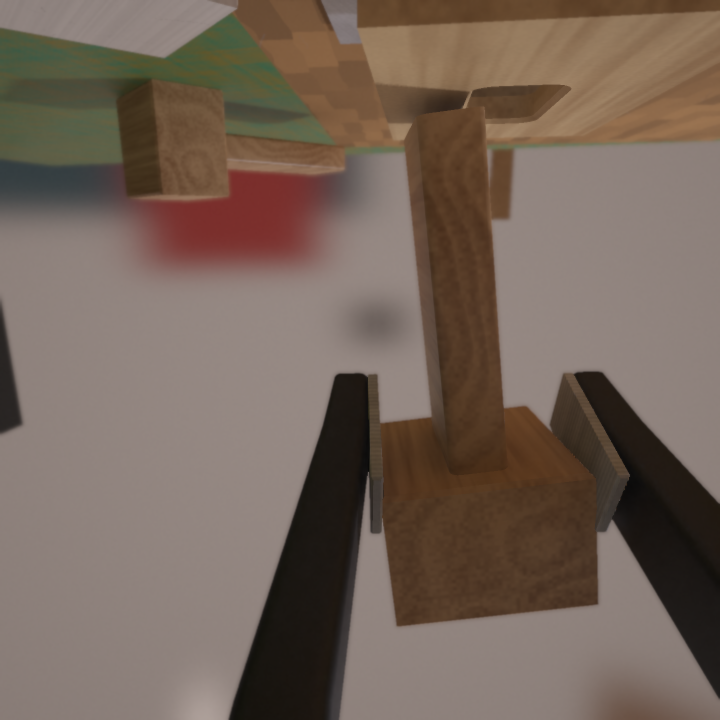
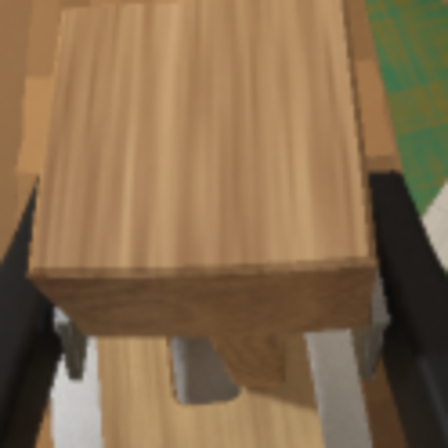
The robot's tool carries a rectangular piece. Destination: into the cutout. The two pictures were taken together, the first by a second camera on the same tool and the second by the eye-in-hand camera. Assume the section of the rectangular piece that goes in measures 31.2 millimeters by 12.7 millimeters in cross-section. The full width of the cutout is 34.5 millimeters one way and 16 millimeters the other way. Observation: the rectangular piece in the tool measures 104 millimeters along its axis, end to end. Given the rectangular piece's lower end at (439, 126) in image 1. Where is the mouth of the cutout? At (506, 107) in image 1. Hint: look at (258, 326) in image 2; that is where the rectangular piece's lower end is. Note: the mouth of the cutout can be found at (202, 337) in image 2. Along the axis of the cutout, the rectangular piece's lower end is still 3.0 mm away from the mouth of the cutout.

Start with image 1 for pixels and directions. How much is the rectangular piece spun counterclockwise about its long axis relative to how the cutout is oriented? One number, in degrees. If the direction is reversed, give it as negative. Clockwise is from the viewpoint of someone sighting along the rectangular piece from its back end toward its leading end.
-6

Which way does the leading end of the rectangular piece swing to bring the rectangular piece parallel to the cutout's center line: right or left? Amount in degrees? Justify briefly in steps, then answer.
Leading end at (439, 126)
50 mm back along its center line: (458, 356)
If it were straight, that would be at (432, 357)
The difference has a component of 25.7 px right
At about 4.36 px/mm, that's 25.7 / 4.36 = 5.9 mm
Its back end leans asin(5.9 / 50) = 7° that way, so its leading end points left
Answer: right, 7°

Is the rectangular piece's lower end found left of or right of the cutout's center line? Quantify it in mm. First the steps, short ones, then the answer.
Leading end at (439, 126), cutout at (506, 107)
Gap along the axis ≈ 3.0 mm
Pushed straight in, it lands at (439, 110)
Its miss has a component of 67.5 px left
Scale that way ≈ 4.97 px/mm
Offset = 67.5 / 4.97 = 13.6 mm
Answer: left, 13.6 mm
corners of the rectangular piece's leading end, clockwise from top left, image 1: (416, 114), (487, 105), (456, 134), (402, 141)
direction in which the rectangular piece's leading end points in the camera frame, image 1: [-0.13, -0.96, -0.24]
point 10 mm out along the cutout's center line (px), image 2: (202, 326)
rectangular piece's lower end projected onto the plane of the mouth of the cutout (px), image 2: (257, 329)

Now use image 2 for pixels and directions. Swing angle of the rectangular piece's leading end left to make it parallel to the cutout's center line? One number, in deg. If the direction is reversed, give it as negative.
7

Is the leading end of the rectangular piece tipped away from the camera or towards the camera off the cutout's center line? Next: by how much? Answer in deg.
away, 1°
